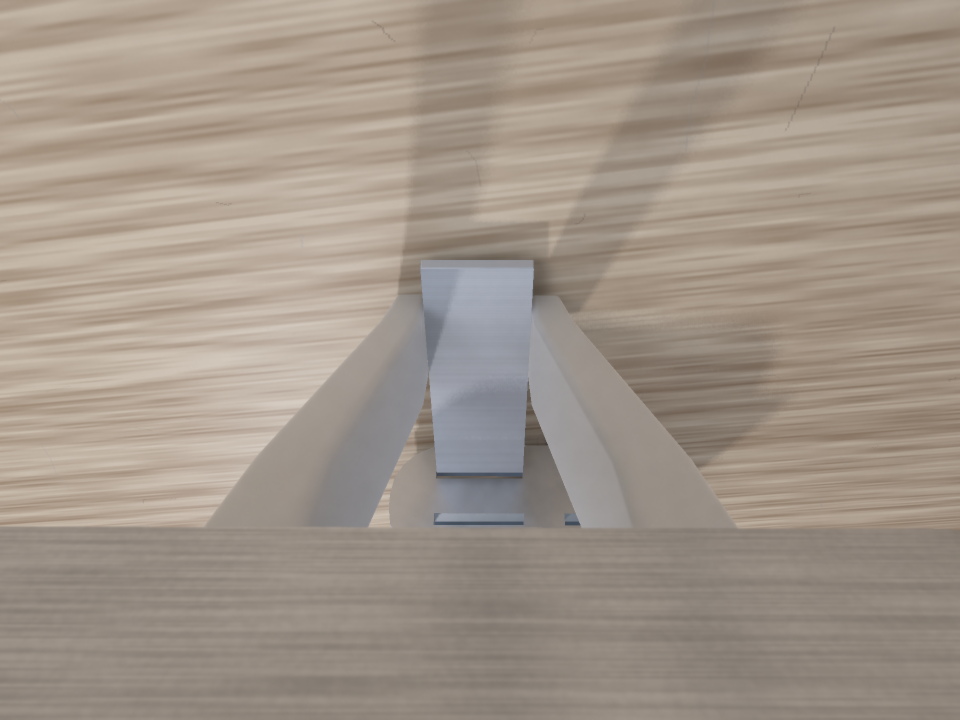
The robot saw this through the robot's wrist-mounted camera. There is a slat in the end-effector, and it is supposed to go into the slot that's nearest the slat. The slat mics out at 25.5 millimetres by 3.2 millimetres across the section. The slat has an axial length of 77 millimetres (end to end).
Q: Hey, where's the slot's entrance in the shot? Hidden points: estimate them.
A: [479, 473]
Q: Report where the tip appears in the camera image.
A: [479, 468]
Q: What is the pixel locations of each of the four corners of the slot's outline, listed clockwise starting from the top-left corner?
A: [436, 467], [522, 467], [523, 478], [435, 478]
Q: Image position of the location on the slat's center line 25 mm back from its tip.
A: [479, 413]
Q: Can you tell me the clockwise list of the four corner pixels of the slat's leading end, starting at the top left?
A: [437, 464], [522, 464], [522, 472], [436, 472]
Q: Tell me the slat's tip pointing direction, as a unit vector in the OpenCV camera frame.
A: [0.00, 0.71, 0.71]
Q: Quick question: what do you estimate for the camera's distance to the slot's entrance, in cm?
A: 22.9 cm
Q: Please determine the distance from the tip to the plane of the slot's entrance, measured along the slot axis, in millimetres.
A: 2.5
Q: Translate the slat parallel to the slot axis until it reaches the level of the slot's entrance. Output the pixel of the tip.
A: [479, 472]
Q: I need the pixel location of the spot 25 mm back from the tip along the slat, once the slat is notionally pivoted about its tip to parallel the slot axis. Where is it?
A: [479, 420]
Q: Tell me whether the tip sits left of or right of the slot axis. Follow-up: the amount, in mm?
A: 0.1 mm right
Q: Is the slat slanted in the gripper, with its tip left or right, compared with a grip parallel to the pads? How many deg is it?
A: 0°
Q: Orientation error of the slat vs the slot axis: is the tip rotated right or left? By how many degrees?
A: 0°
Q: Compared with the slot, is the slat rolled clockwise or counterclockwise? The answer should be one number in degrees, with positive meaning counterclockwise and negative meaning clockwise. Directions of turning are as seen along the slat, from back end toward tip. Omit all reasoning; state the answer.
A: 0
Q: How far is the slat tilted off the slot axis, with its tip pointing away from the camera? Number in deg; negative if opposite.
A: -5
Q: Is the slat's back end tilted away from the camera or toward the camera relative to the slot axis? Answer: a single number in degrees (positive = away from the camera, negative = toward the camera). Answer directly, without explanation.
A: 5
